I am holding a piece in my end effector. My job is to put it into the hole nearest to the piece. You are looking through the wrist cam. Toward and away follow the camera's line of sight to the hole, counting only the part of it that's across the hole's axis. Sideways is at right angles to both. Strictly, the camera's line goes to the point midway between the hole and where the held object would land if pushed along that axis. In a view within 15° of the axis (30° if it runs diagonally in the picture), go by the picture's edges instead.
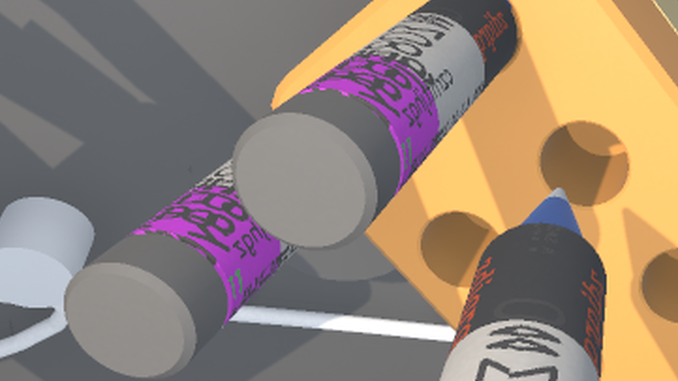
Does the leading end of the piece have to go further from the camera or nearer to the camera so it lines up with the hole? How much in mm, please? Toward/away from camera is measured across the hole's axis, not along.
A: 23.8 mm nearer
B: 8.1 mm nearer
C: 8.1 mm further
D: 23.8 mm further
C
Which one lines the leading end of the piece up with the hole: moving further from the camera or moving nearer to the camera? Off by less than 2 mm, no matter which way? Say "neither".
further
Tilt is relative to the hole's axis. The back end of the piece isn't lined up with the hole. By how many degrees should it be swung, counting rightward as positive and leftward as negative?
-5°
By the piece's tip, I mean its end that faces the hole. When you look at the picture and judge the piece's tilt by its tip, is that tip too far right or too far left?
The tip is too far left.
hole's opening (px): (583, 166)
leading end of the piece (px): (559, 192)
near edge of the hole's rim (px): (601, 127)
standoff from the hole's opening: 32.2 mm
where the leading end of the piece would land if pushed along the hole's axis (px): (590, 124)
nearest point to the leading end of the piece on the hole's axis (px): (552, 240)
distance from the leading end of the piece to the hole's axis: 8.4 mm
